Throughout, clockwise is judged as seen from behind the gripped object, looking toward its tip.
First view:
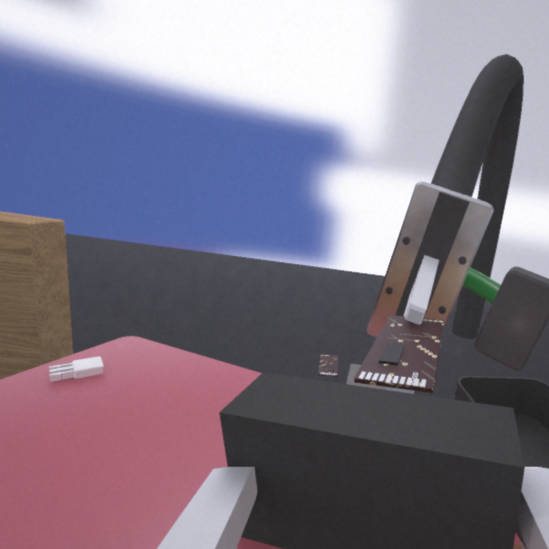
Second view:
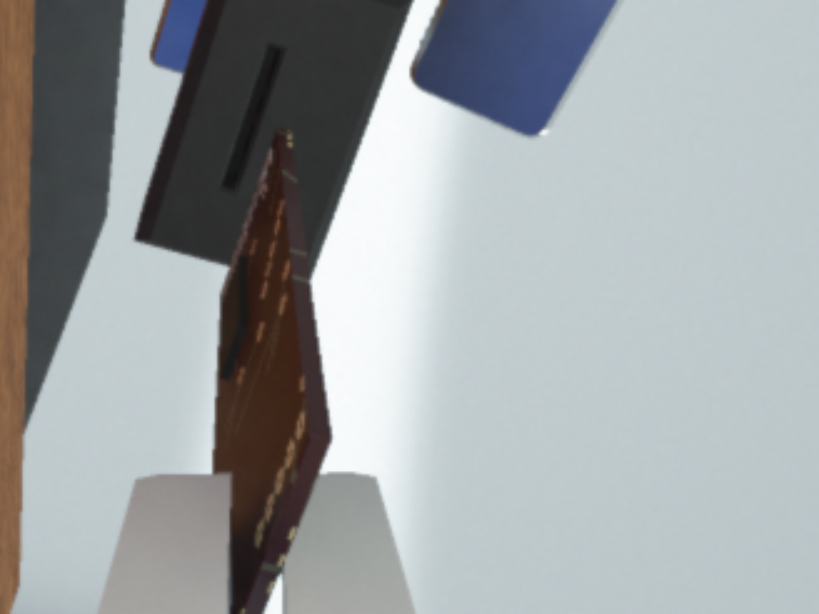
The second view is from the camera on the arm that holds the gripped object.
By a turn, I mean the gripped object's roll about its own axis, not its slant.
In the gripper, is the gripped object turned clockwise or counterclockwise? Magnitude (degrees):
Clockwise, 18°

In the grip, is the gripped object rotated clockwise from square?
Yes
